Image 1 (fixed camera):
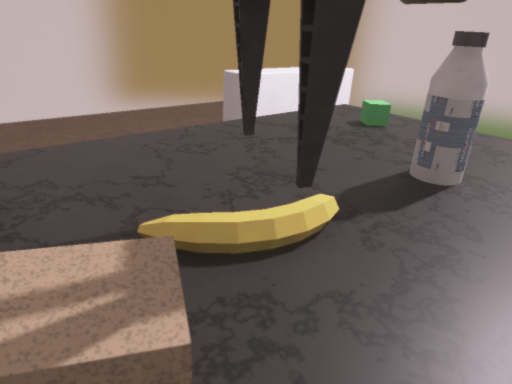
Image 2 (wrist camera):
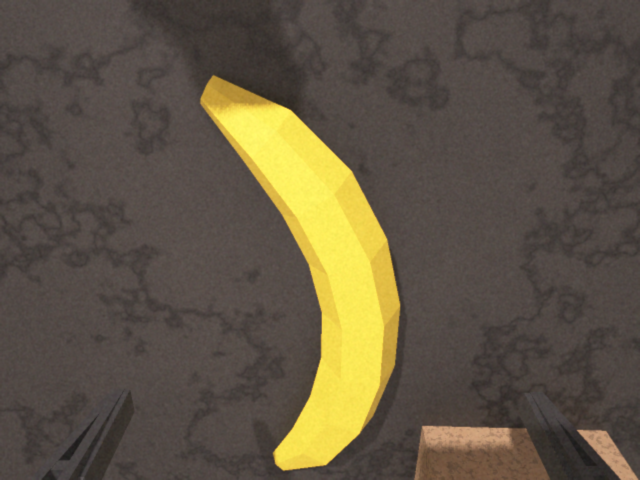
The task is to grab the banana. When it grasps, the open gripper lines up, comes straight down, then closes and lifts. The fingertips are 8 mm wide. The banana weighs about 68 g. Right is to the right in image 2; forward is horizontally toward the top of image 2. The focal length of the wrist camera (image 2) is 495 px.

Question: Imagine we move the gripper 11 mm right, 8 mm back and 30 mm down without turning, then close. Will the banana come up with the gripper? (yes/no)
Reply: no

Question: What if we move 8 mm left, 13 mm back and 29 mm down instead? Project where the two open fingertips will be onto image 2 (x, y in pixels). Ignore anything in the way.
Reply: (145, 369) and (458, 371)
